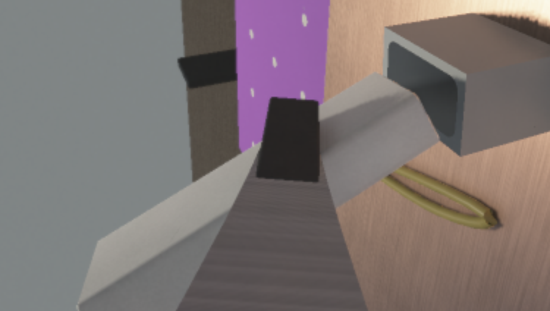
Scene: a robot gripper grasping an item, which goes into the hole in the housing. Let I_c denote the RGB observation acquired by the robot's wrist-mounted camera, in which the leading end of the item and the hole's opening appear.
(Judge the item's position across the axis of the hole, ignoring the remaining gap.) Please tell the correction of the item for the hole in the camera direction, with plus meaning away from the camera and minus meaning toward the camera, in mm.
+7.6 mm
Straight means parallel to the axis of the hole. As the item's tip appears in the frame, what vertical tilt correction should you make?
Tip tilted down
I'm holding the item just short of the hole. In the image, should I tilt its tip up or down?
Down
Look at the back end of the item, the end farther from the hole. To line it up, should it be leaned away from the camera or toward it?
Toward it
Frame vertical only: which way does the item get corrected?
Toward the top
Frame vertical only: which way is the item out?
Toward the bottom
